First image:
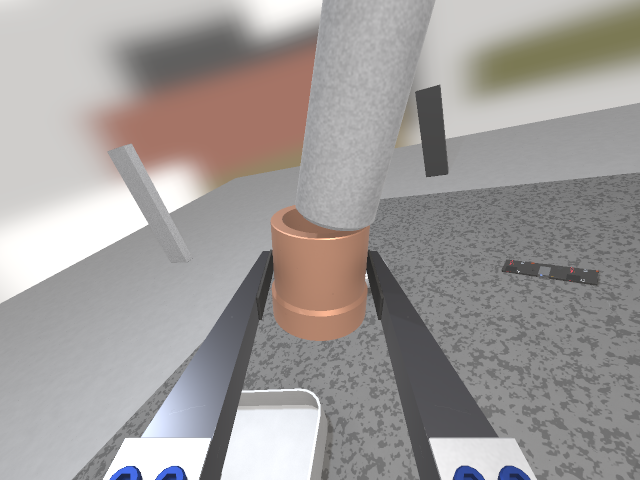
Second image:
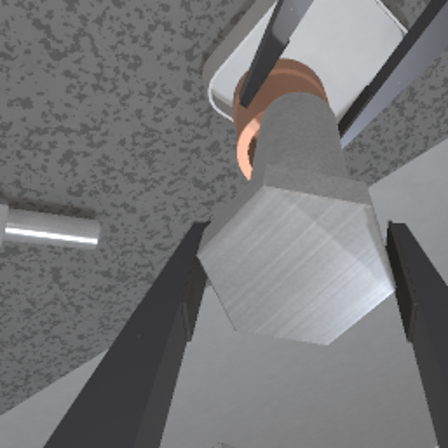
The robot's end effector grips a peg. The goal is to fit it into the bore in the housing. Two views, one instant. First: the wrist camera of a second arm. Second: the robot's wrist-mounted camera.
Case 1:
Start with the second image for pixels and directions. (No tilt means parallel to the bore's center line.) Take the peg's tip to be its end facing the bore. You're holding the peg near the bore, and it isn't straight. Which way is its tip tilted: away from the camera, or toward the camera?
away

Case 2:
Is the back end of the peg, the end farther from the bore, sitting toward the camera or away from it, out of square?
Toward the camera

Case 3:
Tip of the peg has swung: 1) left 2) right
2

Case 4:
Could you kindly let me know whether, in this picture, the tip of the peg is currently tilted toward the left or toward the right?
The tip is tilted toward the right.

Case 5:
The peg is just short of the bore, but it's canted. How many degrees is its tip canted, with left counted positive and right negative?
-4.3°

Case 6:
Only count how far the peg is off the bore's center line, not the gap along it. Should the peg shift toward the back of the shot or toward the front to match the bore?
Toward the back

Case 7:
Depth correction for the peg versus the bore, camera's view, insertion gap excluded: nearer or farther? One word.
farther

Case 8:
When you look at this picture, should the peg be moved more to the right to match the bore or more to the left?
left
